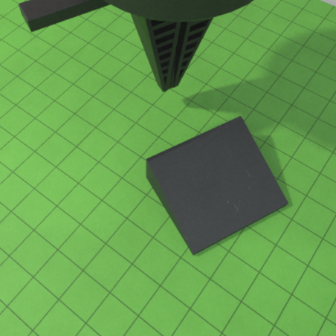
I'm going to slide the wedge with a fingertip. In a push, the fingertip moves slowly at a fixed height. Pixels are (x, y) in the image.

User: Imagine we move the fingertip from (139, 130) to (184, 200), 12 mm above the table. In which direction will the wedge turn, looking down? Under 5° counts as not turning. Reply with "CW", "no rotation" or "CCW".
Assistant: CCW

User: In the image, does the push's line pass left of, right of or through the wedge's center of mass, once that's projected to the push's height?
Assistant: Left of it

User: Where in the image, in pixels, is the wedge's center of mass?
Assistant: (210, 176)

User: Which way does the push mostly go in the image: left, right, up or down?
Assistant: down
